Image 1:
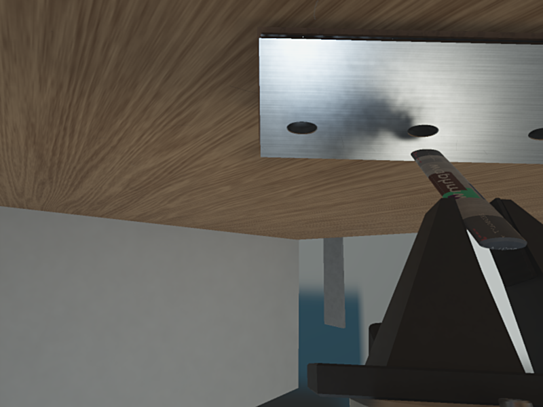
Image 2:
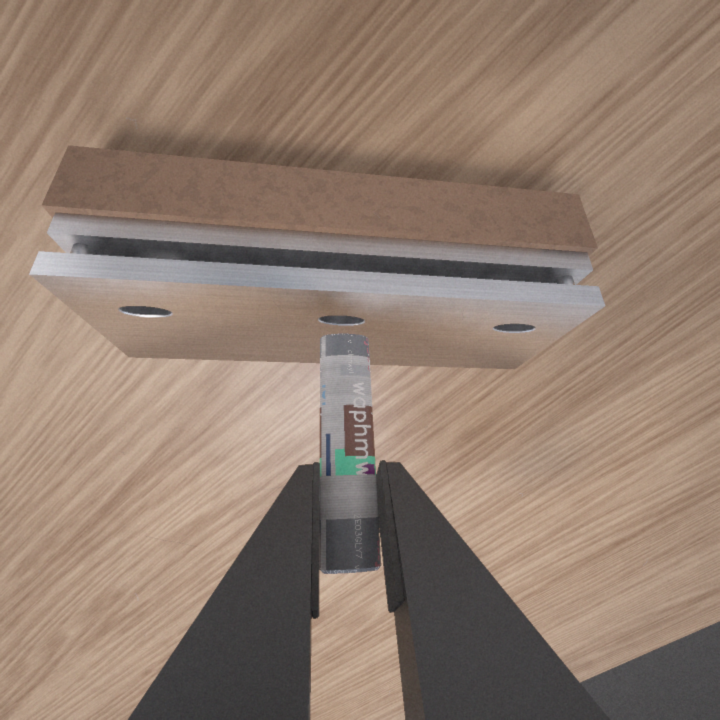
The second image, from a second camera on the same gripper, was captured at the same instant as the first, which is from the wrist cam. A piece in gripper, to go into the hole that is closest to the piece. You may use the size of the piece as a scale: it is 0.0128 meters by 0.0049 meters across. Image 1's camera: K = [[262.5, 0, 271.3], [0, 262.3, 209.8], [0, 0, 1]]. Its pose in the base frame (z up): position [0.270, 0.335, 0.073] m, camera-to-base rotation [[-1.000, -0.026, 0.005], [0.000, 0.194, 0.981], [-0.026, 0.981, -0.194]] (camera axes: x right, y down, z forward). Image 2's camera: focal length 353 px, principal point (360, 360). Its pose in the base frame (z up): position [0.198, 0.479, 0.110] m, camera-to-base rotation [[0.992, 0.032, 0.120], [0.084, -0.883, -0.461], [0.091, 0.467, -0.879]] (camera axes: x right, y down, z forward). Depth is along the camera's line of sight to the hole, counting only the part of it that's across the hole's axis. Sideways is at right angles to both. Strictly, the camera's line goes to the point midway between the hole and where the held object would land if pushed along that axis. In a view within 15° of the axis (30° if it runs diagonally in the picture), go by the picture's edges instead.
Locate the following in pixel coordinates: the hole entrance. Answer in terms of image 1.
(423, 131)
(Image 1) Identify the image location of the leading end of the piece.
(425, 153)
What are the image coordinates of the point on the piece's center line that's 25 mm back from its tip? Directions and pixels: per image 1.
(453, 186)
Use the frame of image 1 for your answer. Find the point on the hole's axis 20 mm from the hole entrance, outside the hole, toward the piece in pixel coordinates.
(445, 152)
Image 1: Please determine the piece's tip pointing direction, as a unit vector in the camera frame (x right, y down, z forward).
[0.04, -0.64, 0.77]
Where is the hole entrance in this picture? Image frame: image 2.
(341, 320)
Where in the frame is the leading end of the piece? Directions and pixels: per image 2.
(344, 336)
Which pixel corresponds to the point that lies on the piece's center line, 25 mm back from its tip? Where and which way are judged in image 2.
(346, 431)
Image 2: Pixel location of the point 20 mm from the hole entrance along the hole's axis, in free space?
(341, 386)
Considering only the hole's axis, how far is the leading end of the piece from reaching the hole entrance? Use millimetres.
8.4 mm
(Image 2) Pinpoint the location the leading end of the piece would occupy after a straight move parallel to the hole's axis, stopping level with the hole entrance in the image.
(344, 309)
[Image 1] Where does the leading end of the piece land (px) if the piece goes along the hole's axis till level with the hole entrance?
(417, 144)
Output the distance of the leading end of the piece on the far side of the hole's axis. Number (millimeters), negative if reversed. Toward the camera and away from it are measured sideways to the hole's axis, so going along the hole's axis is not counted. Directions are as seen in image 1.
3.7
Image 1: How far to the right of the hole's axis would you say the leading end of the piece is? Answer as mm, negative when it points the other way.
-5.3
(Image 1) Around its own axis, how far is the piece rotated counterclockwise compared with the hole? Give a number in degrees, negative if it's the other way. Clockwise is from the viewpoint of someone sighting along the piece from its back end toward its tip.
1
